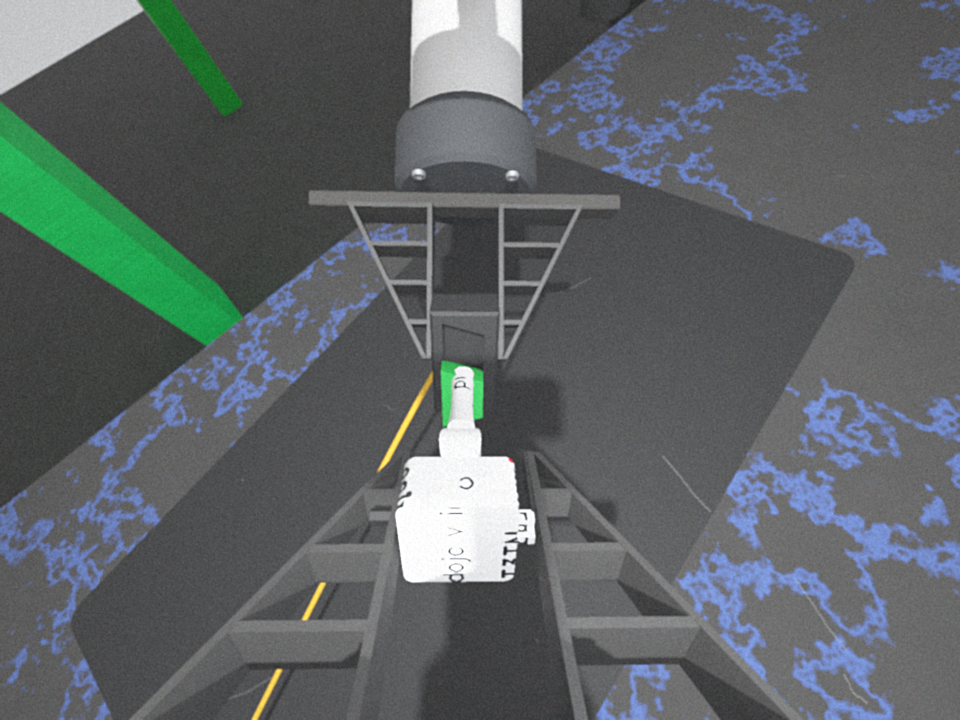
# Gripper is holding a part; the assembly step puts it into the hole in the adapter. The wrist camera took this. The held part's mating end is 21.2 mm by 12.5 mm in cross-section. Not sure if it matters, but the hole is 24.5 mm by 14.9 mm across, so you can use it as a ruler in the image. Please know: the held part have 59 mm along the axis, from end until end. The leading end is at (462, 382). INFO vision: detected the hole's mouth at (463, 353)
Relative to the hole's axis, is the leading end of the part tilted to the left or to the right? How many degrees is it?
0°
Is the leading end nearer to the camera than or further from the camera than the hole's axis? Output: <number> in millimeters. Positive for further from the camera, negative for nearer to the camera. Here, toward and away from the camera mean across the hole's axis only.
0.0
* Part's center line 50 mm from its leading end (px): (459, 509)
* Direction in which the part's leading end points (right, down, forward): [-0.02, -0.53, 0.85]
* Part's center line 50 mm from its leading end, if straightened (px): (459, 509)
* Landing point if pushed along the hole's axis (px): (463, 353)
